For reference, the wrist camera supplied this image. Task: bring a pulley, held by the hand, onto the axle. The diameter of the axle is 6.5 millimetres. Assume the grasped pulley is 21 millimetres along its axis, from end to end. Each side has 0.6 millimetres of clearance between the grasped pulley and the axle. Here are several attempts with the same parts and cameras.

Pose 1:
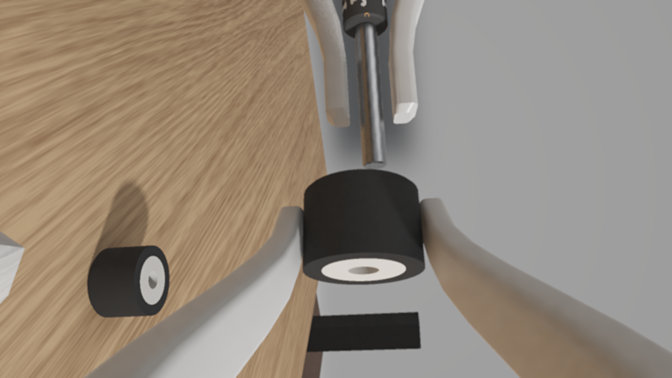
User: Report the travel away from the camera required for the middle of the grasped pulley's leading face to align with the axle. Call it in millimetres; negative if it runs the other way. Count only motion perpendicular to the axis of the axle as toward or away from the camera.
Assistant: 0.4
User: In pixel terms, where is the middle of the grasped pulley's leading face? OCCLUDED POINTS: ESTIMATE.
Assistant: (360, 193)
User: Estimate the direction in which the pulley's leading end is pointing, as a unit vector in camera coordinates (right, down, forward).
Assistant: [-0.01, -0.91, 0.42]

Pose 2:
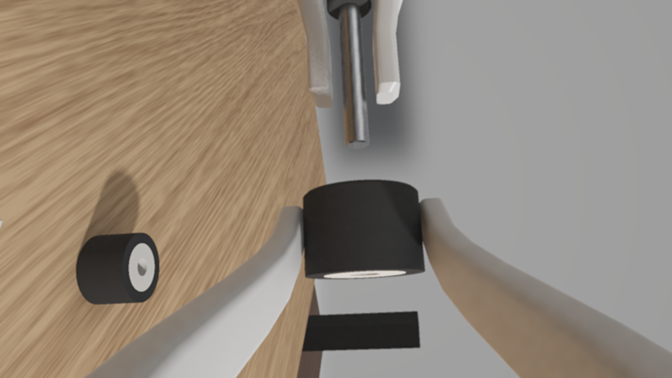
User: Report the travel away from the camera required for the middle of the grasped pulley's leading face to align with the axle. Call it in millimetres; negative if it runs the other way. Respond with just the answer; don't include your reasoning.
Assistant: 0.0
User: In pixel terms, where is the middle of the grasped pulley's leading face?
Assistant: (360, 194)
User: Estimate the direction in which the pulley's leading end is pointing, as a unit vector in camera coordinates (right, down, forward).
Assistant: [-0.04, -0.97, 0.25]

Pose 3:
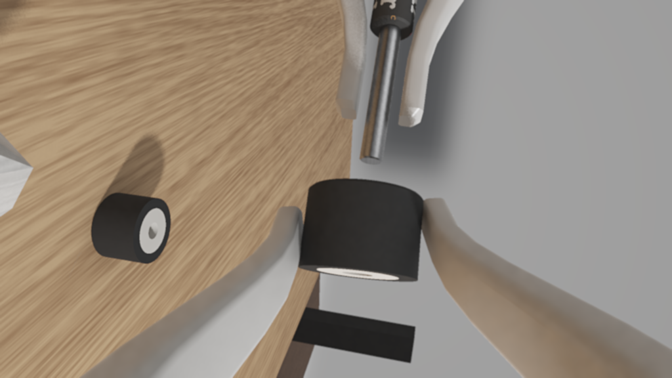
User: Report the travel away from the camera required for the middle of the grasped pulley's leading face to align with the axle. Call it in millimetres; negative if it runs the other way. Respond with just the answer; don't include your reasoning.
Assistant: 6.2
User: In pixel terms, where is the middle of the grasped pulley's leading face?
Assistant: (365, 194)
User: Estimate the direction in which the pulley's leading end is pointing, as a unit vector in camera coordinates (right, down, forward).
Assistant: [0.11, -0.96, 0.24]

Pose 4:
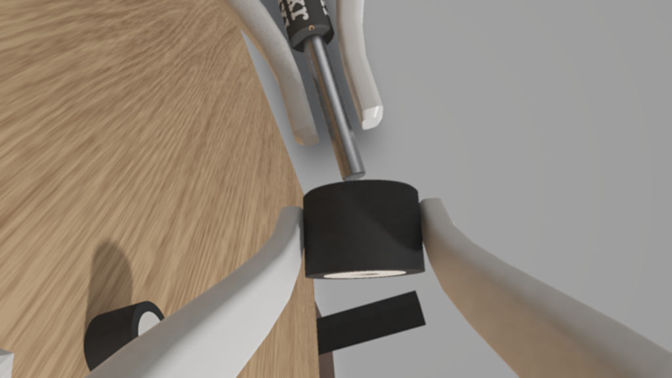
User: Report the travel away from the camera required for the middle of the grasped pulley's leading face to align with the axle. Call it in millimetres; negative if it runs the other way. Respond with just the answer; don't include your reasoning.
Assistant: -0.6
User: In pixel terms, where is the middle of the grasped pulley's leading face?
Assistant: (360, 194)
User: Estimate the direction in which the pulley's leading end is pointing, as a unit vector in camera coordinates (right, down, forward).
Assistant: [-0.04, -0.97, 0.25]

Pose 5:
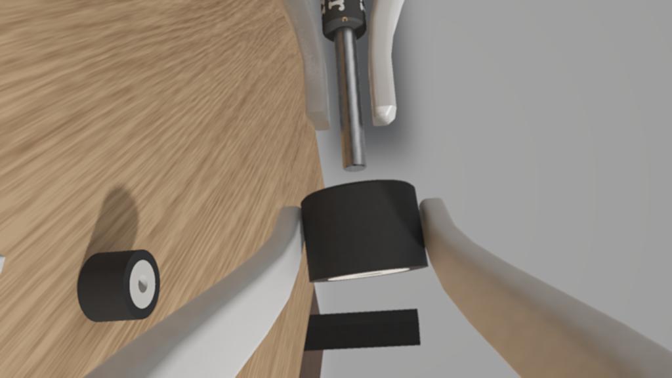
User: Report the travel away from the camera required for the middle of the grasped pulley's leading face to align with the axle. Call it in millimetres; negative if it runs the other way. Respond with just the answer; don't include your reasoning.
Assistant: 2.9
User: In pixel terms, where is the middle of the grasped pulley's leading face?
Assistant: (357, 194)
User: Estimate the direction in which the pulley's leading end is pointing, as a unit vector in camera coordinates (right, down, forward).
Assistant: [-0.13, -0.97, 0.23]

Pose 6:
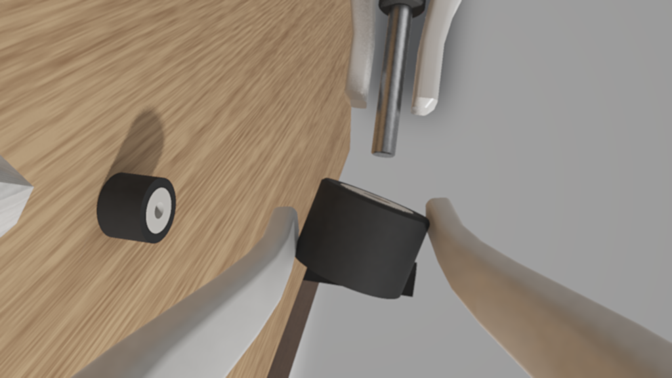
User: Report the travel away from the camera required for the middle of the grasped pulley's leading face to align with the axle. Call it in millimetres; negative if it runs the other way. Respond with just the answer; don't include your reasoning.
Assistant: 4.0
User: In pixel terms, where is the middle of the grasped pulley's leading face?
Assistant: (376, 198)
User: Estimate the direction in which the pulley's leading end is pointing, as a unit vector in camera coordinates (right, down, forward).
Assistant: [0.37, -0.93, -0.08]

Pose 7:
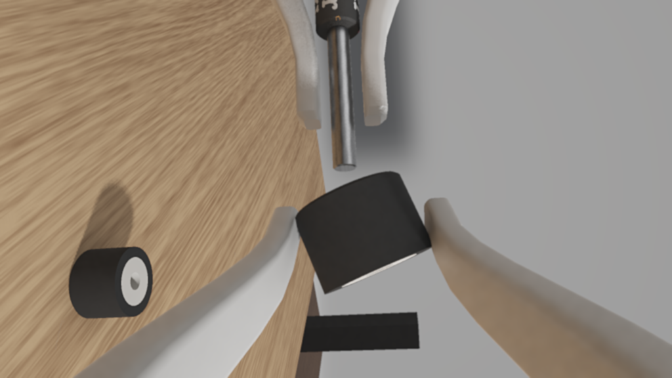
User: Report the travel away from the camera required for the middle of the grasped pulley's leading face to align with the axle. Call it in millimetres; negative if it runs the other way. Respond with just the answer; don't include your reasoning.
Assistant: 1.9
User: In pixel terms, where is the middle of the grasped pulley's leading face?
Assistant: (346, 196)
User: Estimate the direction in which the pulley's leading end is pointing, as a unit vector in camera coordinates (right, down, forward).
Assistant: [-0.39, -0.89, 0.22]
